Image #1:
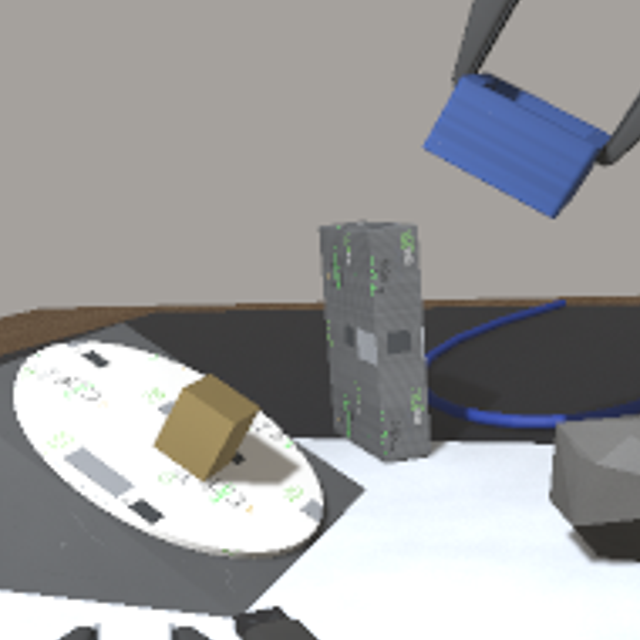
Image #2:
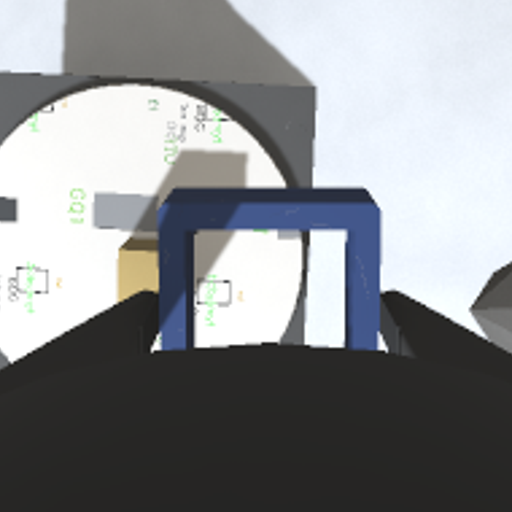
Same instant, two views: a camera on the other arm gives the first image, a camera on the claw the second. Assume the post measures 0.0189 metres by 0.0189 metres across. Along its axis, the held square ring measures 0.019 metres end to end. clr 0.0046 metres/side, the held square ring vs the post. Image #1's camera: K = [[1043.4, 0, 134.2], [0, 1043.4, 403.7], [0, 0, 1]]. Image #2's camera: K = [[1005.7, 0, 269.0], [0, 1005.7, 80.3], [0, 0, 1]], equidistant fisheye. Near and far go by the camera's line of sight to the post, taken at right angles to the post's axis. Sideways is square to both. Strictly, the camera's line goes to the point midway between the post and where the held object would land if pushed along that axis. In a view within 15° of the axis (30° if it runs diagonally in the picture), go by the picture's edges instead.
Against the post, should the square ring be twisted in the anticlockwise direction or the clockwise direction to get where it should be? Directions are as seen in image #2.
clockwise

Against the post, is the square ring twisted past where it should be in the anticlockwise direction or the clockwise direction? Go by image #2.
anticlockwise

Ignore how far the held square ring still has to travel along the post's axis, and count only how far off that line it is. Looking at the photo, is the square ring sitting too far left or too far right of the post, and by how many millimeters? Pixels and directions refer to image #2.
Too far right, 33 mm

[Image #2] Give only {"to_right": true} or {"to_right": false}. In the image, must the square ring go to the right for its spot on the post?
{"to_right": false}

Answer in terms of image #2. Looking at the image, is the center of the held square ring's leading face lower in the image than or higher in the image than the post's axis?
Higher

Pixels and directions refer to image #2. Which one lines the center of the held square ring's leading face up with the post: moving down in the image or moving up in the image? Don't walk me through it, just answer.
Down

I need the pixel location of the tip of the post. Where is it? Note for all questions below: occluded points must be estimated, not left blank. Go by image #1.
(222, 398)

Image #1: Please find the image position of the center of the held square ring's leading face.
(499, 175)

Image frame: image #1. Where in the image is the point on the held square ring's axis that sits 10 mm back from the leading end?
(520, 140)

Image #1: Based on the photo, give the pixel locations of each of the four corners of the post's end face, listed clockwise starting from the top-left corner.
(182, 387), (210, 373), (260, 408), (235, 424)

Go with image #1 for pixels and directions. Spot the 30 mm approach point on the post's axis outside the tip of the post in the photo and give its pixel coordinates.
(268, 312)

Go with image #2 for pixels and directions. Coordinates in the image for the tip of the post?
(150, 284)

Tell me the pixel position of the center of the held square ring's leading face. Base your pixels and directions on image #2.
(269, 285)

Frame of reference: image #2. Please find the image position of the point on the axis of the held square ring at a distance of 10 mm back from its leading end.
(269, 299)

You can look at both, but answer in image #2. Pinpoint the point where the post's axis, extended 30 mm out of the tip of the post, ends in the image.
(136, 308)

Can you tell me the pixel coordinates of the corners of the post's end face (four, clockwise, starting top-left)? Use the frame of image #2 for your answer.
(118, 249), (185, 253), (183, 319), (116, 315)

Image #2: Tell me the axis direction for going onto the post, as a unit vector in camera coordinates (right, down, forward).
[0.00, 0.00, 1.00]

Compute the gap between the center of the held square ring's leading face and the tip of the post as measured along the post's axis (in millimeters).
90

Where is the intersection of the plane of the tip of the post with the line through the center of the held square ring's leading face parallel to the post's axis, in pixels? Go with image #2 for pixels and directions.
(269, 219)

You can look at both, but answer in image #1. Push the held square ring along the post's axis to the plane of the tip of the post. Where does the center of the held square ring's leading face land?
(335, 441)
